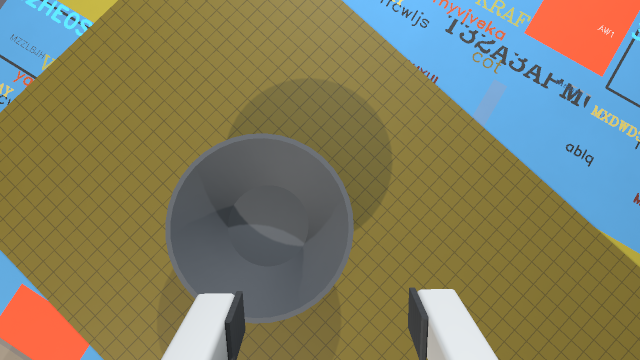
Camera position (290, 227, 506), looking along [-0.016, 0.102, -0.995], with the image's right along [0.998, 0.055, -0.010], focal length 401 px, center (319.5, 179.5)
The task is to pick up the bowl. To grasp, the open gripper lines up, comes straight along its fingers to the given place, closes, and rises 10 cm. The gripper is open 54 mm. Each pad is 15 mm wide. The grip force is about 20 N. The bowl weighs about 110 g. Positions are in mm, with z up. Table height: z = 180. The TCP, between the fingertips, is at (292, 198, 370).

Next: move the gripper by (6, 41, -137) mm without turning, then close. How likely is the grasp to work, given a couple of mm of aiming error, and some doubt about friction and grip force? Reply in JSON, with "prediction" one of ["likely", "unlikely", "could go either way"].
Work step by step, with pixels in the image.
Open fingertips: (297, 205) and (377, 203)
Their height above the table: 53 mm
Way in: clear.
Between the pads: nothing. They close 2 mm short of it.
Answer: {"prediction": "unlikely"}

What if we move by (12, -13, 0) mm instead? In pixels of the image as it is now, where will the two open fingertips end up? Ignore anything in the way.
(277, 351) and (443, 348)

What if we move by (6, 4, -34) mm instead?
(276, 283) and (406, 280)

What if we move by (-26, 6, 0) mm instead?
(167, 288) and (329, 285)
